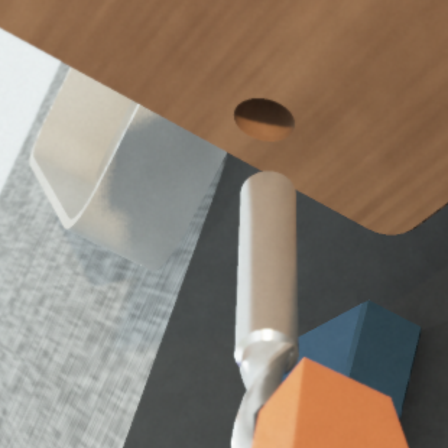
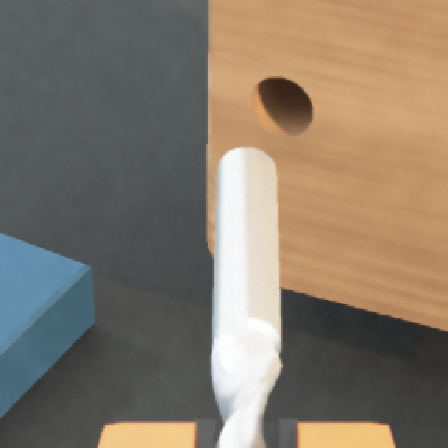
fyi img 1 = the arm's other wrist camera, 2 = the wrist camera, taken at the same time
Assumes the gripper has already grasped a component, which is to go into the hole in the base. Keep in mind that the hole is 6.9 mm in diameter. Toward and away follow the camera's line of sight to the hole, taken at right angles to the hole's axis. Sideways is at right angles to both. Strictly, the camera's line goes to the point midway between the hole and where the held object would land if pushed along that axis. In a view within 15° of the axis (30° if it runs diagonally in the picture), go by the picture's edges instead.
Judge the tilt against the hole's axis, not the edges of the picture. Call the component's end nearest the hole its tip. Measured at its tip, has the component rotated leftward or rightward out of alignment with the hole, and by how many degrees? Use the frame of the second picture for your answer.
Leftward, 18°
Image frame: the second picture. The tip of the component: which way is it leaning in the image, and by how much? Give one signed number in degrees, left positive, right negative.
18°
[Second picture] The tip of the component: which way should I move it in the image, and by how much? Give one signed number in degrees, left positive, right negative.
-18°
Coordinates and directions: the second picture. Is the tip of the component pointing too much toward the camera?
No
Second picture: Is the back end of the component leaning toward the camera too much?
Yes
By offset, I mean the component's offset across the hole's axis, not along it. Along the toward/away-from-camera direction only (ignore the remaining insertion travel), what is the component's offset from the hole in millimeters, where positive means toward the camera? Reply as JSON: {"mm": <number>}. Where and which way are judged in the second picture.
{"mm": -3}
